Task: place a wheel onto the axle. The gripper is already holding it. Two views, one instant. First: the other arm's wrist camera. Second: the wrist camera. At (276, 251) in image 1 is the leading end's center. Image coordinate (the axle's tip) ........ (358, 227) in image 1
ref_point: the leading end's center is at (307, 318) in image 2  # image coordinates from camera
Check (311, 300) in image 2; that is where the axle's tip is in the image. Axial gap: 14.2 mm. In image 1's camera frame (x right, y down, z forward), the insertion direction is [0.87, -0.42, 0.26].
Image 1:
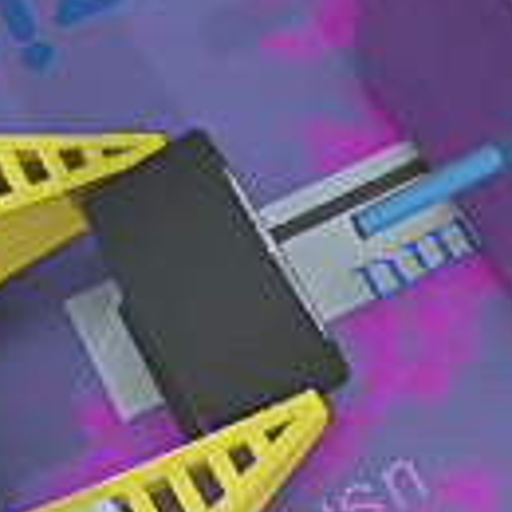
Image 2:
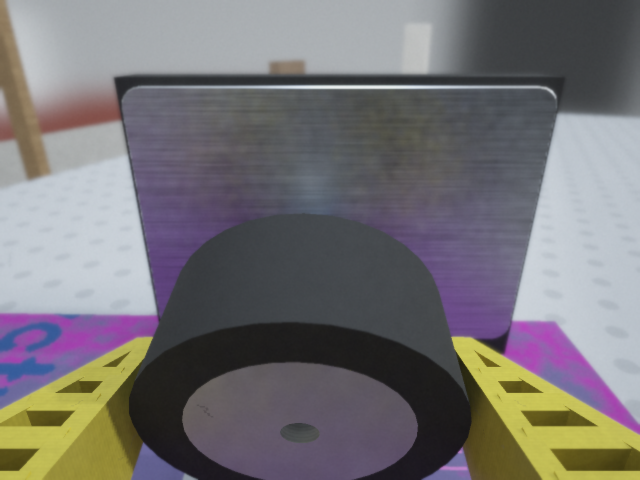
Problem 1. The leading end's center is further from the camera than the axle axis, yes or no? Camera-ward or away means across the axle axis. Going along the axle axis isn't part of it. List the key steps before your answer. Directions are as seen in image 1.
Image 1: leading end at (276, 251), axle at (358, 227)
Image 2: leading end at (307, 318), axle at (311, 300)
Let g be the gap along the axis, d the offset away from image 1's camera, and s the offset downward in image 1
s ≈ -2.4 mm
In image 1 it looks 12.6 mm out along the axis: 0.97 g + 0.25 d = 12.6
In image 2 it looks 3.0 mm out along the axis: 0.53 g + 0.79 d + 0.3 s = 3.0
Solving: g = 14.2 mm, d = -4.8 mm
Answer: no
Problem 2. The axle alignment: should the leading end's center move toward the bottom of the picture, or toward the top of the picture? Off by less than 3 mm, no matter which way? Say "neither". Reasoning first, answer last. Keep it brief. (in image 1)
Leading end at (276, 251), axle at (358, 227)
Gap along the axis ≈ 14.2 mm
Pushed straight on, it lands at (357, 209)
Its miss has a component of 15.8 px toward the top of the picture
Scale that way ≈ 6.51 px/mm
Offset = 15.8 / 6.51 = 2.4 mm
Answer: neither
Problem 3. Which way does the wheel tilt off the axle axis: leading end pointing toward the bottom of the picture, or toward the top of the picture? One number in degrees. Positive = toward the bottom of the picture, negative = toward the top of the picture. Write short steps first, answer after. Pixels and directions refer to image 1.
Leading end at (276, 251)
20 mm back along its center line: (162, 319)
If it were straight, that would be at (157, 311)
The difference has a component of 9.4 px toward the bottom of the picture
At about 6.73 px/mm, that's 9.4 / 6.73 = 1.4 mm
Its back end leans asin(1.4 / 20) = 4° that way, so its leading end points toward the top of the picture
Answer: -4
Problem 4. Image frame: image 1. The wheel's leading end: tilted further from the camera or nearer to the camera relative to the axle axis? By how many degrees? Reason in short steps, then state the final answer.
If it were straight, the wheel would be seen about 79° from end-on
It's seen about 92° from end-on
Its back end leans 92 - 79 = 13° further from the camera, so its leading end points nearer to the camera
Answer: 13° nearer
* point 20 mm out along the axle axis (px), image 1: (244, 285)
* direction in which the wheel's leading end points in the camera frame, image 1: [0.86, -0.52, 0.04]
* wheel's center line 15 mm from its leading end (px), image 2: (302, 398)
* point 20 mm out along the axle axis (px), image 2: (308, 366)
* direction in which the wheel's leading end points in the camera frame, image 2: [0.03, -0.62, 0.79]
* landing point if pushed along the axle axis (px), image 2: (309, 277)
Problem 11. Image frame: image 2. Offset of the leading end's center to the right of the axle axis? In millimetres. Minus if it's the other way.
-0.6
